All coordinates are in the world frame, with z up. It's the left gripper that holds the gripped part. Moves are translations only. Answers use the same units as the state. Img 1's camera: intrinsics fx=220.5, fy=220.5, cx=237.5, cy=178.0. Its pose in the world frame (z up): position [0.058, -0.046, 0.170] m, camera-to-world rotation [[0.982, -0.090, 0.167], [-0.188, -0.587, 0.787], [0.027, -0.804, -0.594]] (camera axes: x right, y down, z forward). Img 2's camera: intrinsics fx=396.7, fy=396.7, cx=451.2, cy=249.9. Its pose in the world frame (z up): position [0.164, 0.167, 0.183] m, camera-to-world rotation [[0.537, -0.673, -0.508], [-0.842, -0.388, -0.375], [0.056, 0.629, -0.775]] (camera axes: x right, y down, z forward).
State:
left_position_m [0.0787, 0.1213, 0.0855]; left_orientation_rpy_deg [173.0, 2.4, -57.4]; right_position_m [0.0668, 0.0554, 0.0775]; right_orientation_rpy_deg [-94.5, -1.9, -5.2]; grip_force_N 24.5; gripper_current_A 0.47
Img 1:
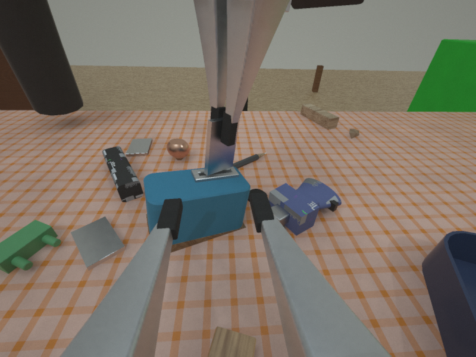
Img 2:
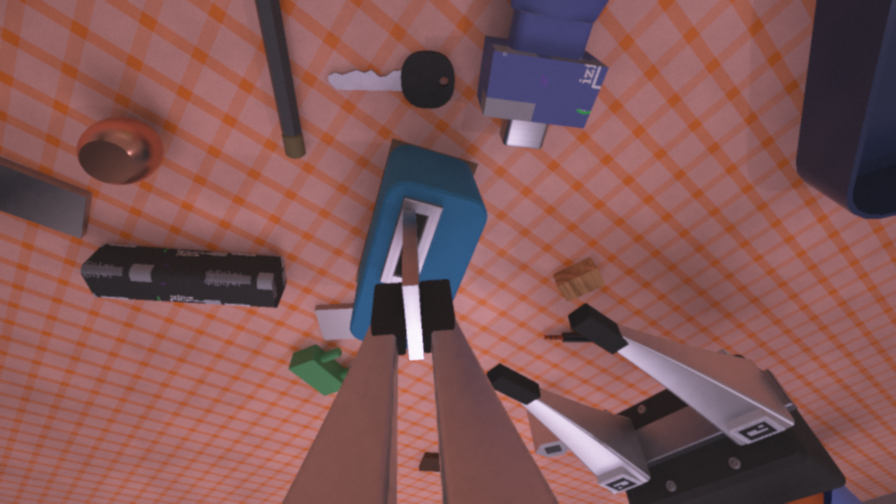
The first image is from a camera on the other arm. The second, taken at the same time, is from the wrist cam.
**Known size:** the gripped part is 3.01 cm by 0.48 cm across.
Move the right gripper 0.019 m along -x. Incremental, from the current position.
[-0.0190, 0.0000, 0.0000]
